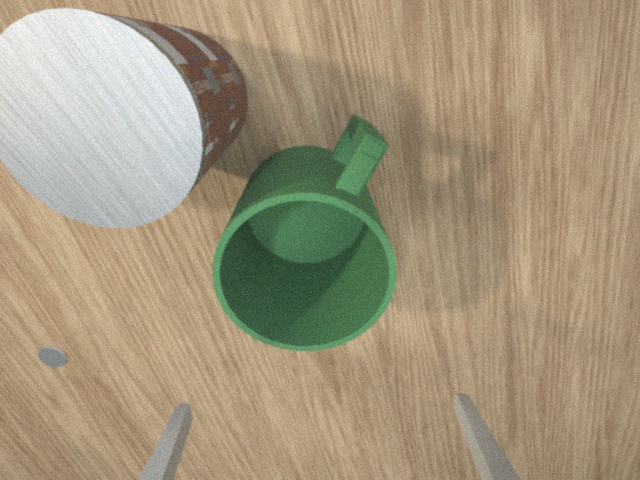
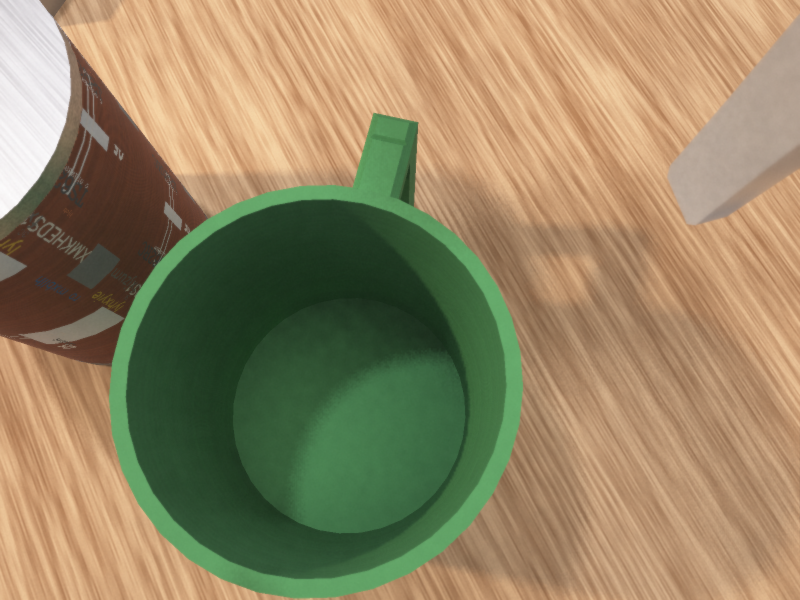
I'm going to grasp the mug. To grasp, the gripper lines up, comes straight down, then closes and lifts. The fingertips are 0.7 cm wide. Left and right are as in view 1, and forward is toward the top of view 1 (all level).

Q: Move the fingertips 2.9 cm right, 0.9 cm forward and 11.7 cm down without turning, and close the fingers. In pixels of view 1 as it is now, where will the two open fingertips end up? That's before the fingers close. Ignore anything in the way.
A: (295, 230) and (440, 225)

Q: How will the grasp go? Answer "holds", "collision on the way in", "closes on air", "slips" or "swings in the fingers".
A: holds

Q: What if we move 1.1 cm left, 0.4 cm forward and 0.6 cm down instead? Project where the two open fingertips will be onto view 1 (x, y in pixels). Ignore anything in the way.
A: (160, 387) and (416, 377)

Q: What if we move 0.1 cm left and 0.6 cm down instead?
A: (193, 394) and (444, 384)

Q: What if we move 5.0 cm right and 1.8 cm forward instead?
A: (350, 365) and (627, 355)

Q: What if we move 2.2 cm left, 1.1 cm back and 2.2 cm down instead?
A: (154, 383) and (374, 375)
